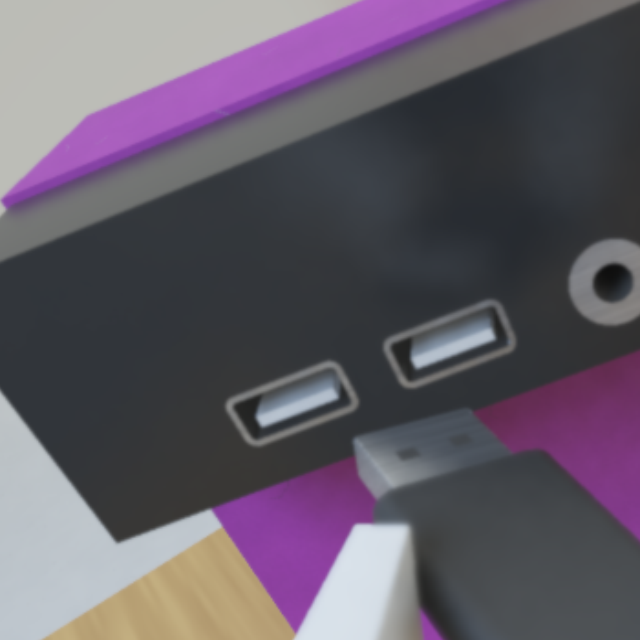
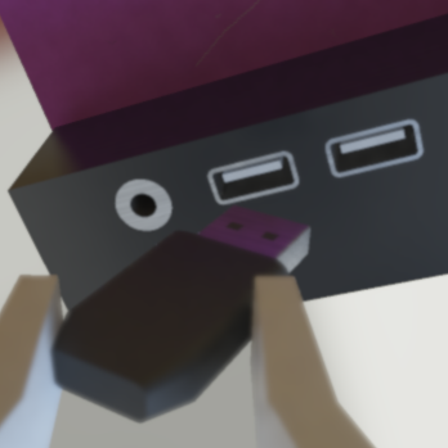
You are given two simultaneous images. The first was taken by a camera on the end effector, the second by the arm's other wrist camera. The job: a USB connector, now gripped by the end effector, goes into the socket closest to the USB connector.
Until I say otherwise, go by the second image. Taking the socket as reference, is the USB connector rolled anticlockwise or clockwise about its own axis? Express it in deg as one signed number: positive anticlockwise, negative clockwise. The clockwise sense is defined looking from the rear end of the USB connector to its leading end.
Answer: -19
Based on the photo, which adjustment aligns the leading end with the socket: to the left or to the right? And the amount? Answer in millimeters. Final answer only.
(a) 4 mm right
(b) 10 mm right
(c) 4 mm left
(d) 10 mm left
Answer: c
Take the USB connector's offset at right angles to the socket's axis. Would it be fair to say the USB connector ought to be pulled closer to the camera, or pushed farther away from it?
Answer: pushed
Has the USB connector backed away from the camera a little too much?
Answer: No
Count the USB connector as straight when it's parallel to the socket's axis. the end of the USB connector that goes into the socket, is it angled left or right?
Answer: right
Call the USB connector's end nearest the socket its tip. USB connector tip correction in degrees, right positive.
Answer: -23
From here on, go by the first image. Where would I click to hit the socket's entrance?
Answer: (450, 344)
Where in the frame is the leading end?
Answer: (413, 441)
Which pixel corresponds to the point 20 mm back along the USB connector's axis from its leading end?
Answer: (503, 544)
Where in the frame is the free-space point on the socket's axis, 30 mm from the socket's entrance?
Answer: (453, 484)
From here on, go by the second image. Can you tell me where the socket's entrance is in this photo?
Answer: (253, 178)
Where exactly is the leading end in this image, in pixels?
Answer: (270, 228)
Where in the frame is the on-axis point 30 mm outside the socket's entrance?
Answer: (234, 278)
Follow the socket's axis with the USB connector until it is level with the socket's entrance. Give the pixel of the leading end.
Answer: (277, 171)
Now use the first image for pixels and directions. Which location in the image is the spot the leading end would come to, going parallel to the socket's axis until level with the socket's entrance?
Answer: (416, 359)
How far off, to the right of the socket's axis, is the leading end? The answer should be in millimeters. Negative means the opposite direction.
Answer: -4
